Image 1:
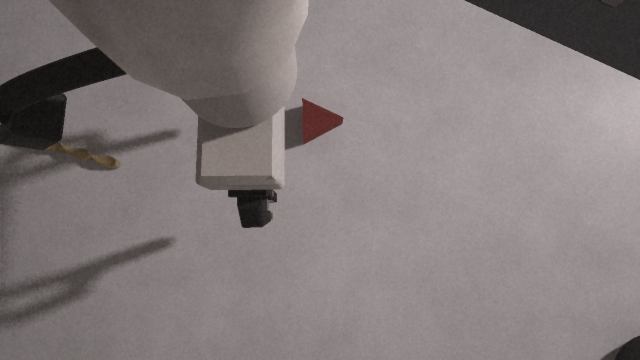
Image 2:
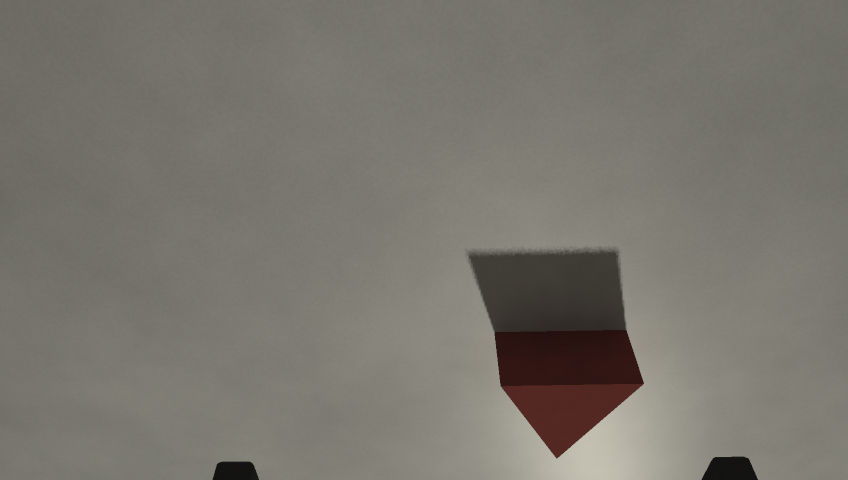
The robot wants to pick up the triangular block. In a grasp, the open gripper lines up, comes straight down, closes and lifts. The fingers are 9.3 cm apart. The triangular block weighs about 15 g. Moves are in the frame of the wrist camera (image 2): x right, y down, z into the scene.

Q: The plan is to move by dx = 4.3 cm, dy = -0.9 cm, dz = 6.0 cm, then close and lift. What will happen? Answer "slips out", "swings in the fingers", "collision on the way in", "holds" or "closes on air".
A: holds
